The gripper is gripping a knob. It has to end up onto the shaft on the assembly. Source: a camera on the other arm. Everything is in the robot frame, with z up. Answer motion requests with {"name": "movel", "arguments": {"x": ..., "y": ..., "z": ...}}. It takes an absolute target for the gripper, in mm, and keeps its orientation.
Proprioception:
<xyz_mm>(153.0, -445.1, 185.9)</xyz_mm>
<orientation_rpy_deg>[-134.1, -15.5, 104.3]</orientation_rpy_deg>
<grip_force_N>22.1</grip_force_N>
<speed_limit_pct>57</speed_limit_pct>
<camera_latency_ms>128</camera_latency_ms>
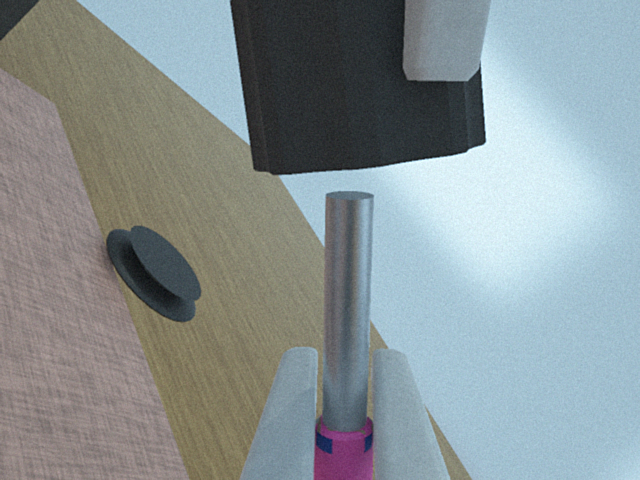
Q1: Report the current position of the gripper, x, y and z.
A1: (153.0, -445.1, 185.9)
